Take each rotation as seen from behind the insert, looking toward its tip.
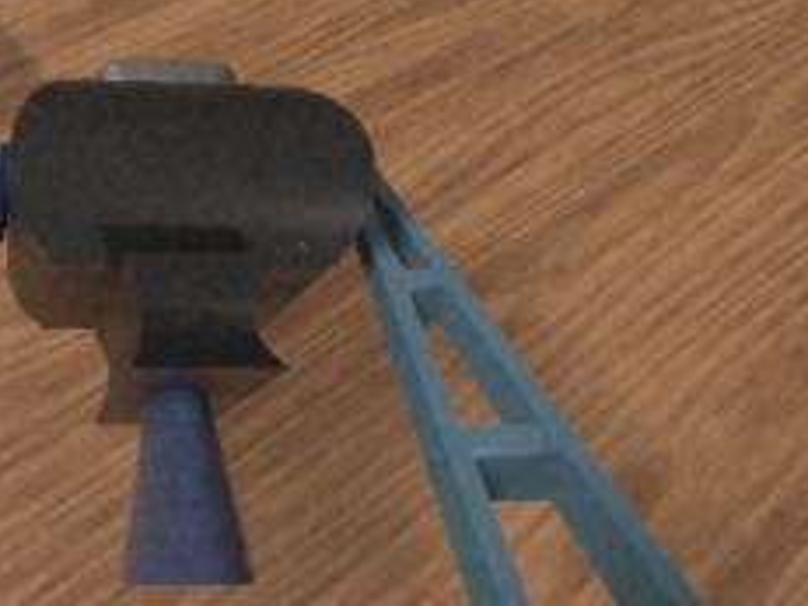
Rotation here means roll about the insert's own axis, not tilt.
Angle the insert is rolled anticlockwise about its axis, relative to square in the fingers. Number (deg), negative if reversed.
-6
